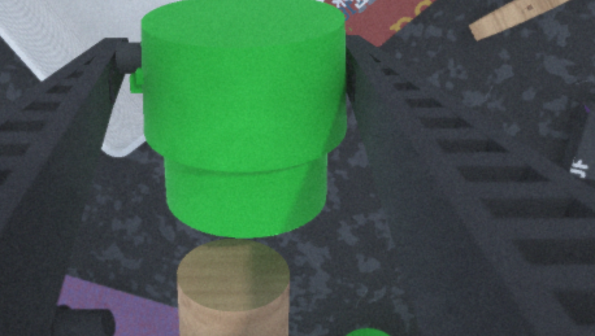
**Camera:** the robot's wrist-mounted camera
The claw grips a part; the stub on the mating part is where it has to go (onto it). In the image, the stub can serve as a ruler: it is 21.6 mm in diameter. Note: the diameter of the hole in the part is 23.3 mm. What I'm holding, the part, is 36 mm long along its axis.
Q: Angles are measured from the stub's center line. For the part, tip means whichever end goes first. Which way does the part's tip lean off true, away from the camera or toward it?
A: Toward
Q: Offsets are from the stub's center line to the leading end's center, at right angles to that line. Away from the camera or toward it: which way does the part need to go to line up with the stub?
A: toward
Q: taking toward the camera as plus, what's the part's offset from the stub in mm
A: -9.0 mm
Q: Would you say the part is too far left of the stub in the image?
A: No
